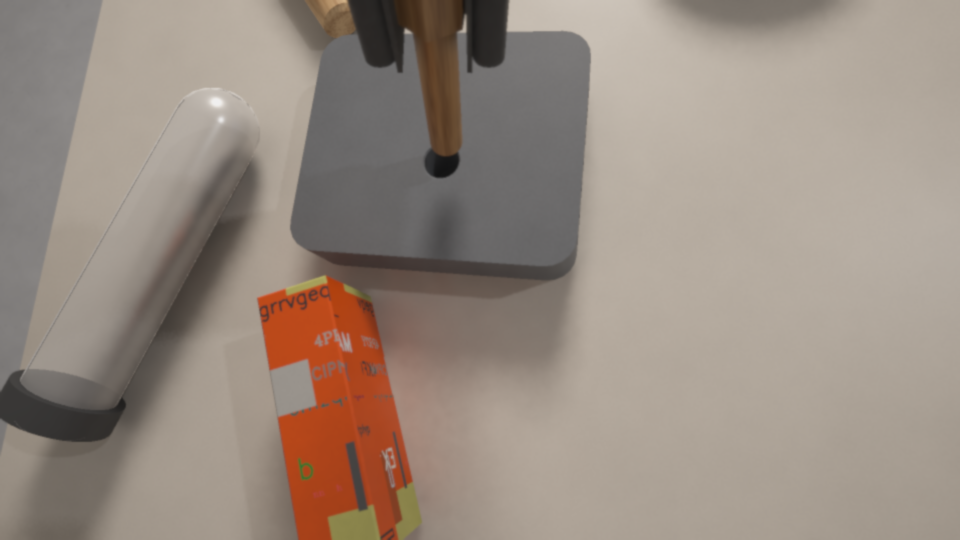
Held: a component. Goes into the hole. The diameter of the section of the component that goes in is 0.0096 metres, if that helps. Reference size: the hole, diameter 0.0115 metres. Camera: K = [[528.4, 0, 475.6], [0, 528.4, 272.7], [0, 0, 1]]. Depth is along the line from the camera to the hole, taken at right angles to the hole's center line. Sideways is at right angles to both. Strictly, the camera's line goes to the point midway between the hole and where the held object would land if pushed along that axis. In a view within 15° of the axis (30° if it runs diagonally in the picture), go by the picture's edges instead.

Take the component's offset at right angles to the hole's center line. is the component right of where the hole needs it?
yes
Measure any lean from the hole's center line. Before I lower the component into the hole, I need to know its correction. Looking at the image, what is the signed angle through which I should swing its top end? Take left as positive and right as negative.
10.8°
